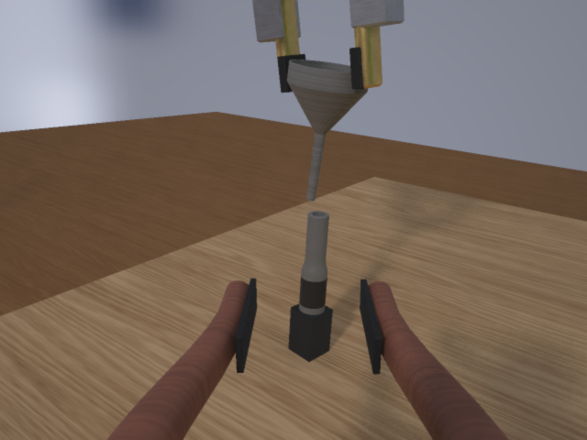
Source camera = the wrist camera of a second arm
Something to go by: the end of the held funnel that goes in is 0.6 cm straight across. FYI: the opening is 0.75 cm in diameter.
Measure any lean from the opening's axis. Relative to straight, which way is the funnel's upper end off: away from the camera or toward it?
Its upper end is off toward the camera.
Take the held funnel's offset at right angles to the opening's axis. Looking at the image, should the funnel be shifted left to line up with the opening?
No
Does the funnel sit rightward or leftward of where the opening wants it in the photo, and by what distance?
Leftward, 5.0 mm
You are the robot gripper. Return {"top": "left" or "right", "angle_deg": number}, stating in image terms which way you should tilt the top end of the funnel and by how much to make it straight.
{"top": "left", "angle_deg": 4}
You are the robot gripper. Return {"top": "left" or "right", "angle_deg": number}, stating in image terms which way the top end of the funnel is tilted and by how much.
{"top": "right", "angle_deg": 4}
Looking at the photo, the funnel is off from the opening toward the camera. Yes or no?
No
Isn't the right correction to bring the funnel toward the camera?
Yes
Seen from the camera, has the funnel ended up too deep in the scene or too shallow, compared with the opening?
Too deep
